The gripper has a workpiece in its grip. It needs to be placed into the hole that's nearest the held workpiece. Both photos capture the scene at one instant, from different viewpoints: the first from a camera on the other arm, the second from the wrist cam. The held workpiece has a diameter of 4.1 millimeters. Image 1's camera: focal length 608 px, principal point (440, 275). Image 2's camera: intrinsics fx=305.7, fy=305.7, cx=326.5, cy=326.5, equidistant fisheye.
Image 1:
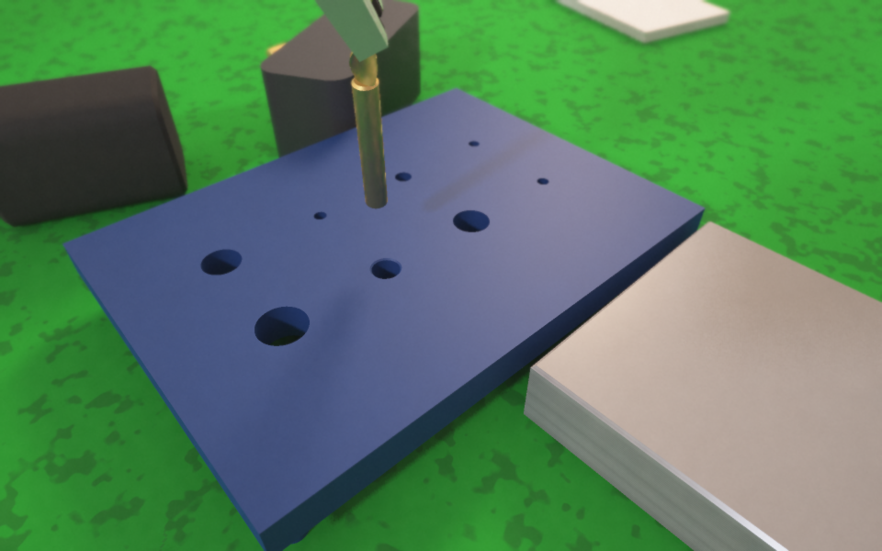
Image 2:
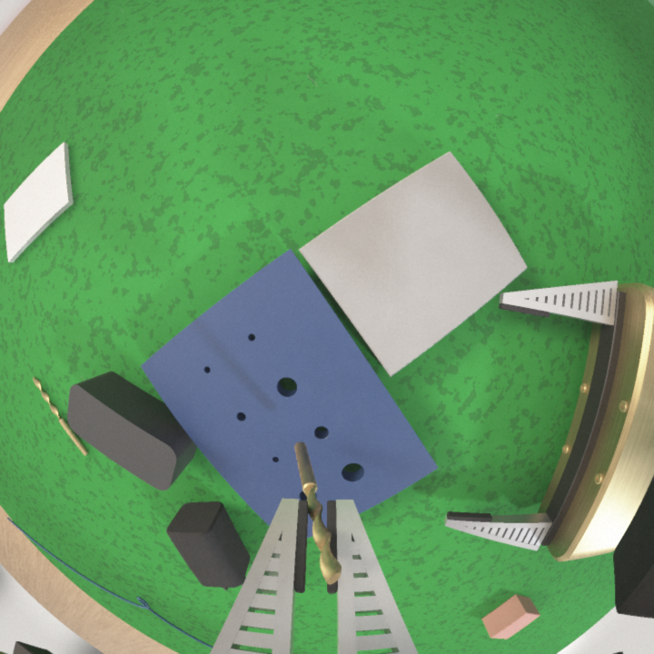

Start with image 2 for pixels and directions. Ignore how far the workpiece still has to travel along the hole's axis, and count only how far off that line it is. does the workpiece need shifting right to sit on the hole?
yes

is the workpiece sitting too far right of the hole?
no

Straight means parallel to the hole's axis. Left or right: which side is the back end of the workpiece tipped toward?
Right

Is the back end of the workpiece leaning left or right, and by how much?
Right, 10.9°

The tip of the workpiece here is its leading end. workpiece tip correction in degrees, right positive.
10.9

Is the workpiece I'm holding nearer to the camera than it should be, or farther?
It's farther than it should be.

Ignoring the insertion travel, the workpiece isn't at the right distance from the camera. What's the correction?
Bring it closer to the camera.
